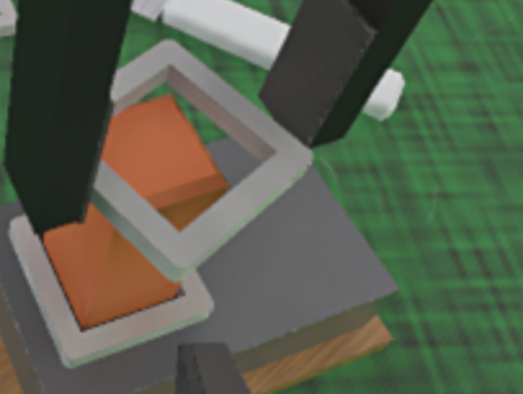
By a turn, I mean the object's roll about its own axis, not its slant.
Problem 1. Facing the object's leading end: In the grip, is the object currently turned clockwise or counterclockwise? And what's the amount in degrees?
Clockwise, 19.6°

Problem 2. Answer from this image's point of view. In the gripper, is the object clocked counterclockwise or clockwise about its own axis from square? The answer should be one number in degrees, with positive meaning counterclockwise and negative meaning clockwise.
19.6
